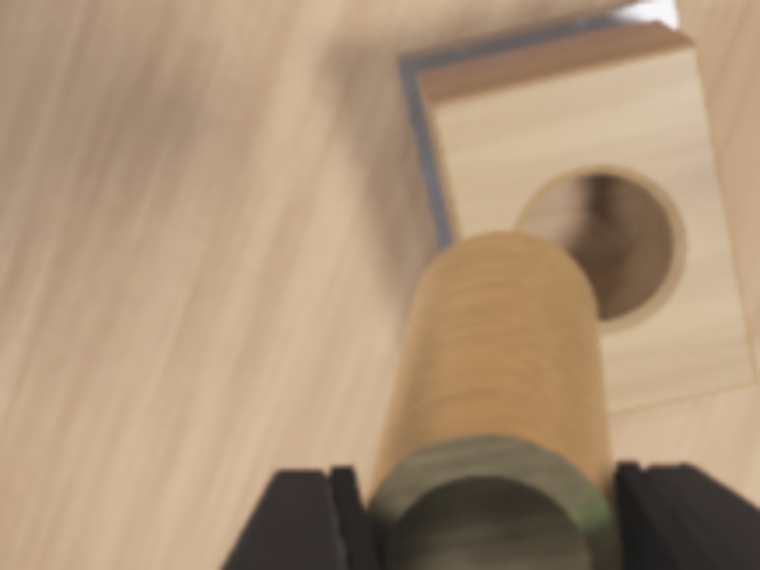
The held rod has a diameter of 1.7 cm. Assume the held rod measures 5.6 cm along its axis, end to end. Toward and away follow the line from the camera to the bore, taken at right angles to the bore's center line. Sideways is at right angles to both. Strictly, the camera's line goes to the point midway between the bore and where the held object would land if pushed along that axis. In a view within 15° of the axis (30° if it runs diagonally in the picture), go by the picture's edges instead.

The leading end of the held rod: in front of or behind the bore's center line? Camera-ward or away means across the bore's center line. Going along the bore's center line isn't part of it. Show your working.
Tip at (504, 314), bore at (598, 251)
Gap along the axis ≈ 40.8 mm
Pushed straight in, it lands at (462, 209)
Its miss has a component of 99.0 px toward the viewer
Scale that way ≈ 8.41 px/mm
Offset = 99.0 / 8.41 = 11.8 mm
Answer: in front
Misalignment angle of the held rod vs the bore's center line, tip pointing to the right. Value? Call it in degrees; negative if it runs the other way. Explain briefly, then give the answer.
Tip at (504, 314)
50 mm back along its center line: (489, 531)
If it were straight, that would be at (591, 534)
The difference has a component of 89.0 px to the left
At about 15.09 px/mm, that's 89.0 / 15.09 = 5.9 mm
Its tail end leans asin(5.9 / 50) = 7° that way, so its tip points to the right
Answer: 7
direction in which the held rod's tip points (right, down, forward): [0.15, -0.24, 0.96]
